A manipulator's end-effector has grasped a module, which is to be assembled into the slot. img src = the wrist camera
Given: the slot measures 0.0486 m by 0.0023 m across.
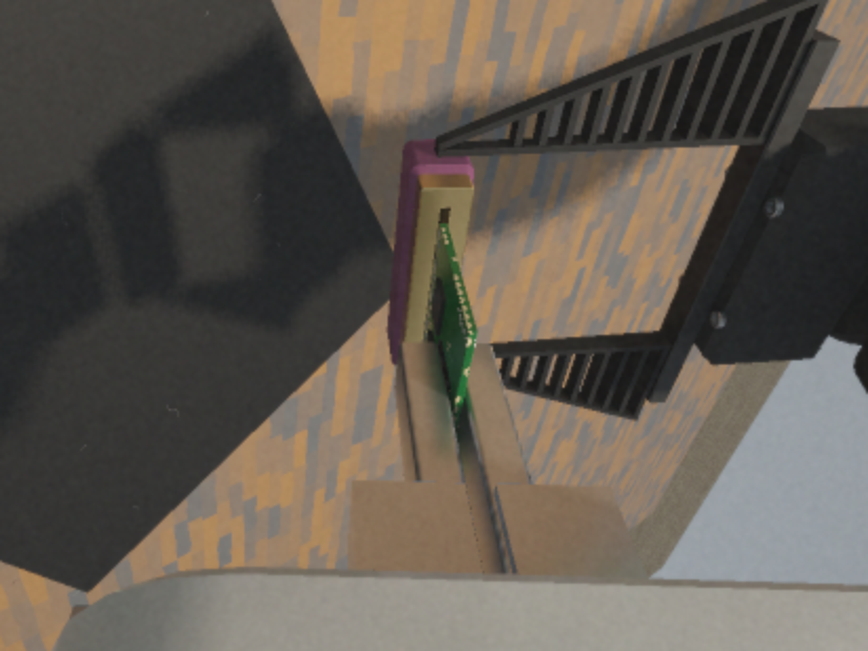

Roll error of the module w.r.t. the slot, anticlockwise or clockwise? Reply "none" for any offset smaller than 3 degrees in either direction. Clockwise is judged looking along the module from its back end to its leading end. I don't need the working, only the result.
none
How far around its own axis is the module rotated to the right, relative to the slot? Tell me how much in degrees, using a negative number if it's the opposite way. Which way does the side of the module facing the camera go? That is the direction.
+1
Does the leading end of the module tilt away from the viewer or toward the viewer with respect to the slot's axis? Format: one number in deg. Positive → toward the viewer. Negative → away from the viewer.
-2
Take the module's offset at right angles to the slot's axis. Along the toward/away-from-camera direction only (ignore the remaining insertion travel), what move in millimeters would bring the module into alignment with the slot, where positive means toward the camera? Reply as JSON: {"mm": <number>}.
{"mm": -1.5}
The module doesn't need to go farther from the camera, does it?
Yes, it does.
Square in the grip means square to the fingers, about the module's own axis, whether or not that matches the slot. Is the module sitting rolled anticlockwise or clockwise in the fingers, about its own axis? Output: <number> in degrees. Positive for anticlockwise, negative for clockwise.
0
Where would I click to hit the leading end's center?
[429, 313]
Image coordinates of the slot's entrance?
[433, 296]
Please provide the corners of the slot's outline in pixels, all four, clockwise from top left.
[440, 208], [450, 207], [426, 369], [418, 369]
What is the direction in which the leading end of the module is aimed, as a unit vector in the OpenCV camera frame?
[0.03, -0.65, 0.76]
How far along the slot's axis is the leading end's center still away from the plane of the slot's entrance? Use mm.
8.3 mm
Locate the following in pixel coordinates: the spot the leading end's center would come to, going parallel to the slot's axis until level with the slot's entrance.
[425, 293]
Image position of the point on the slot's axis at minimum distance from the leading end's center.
[437, 316]
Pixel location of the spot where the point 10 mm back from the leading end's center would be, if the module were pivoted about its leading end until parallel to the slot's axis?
[435, 339]
